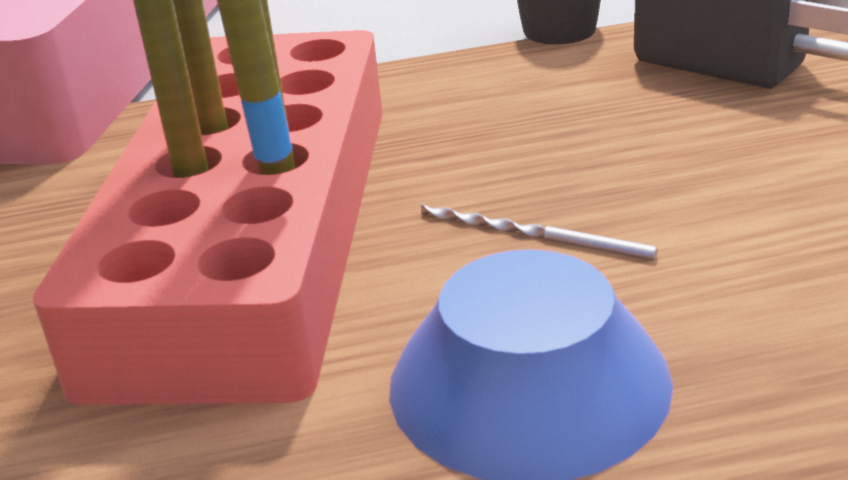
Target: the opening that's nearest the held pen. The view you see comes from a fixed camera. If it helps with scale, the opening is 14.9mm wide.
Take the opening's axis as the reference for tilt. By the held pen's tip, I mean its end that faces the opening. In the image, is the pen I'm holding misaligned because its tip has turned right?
Yes

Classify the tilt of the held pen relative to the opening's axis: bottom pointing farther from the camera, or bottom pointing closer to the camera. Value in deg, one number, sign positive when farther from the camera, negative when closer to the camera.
2

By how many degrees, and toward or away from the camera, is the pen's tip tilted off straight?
2 degrees, away from the camera.
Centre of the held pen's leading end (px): (273, 155)
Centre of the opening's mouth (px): (257, 204)
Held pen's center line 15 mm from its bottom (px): (258, 88)
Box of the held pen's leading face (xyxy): [259, 147, 288, 162]
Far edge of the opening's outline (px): (254, 187)
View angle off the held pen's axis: 60°
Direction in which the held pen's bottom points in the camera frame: [0.11, 0.81, 0.58]

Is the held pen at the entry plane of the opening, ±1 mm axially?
No
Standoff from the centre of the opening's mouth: 11.0 mm
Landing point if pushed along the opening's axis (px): (281, 202)
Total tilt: 4°
